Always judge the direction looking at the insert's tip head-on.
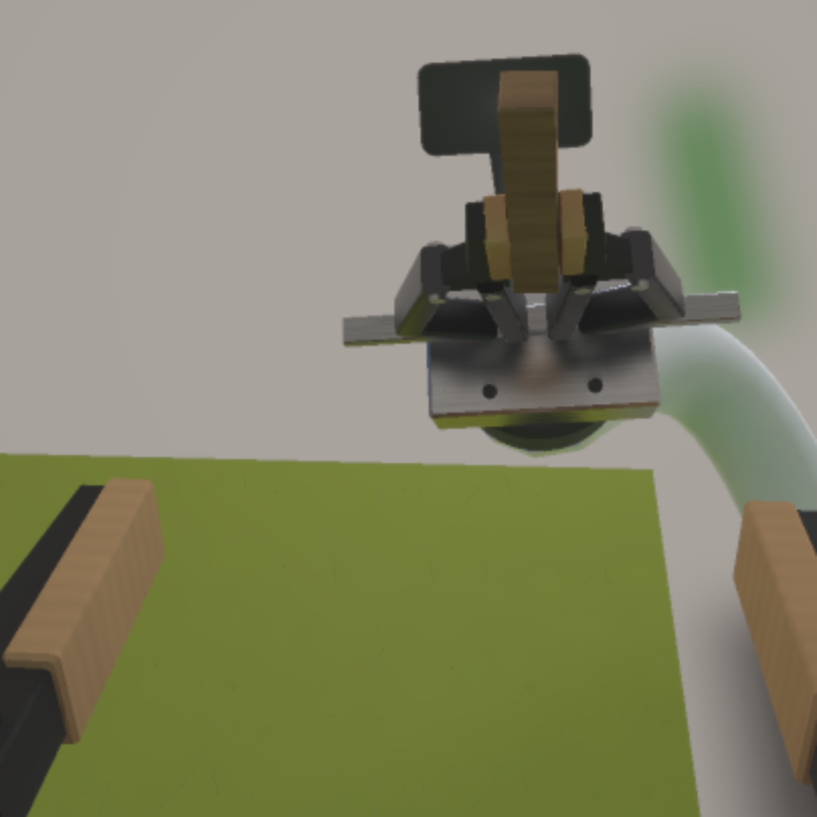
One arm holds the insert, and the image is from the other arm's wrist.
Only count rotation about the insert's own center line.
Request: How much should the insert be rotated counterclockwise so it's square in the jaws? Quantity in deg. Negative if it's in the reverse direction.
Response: +6
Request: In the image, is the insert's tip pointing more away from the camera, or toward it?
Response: Toward
